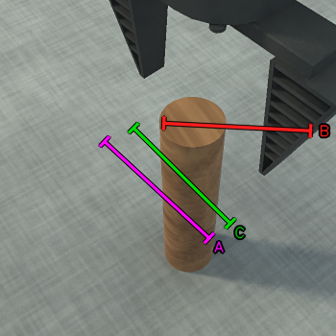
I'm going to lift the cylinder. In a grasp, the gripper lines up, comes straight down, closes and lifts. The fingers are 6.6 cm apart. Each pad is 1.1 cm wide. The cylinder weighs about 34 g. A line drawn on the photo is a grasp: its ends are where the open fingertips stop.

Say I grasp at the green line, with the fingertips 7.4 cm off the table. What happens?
It's held firmly, and lifts cleanly.
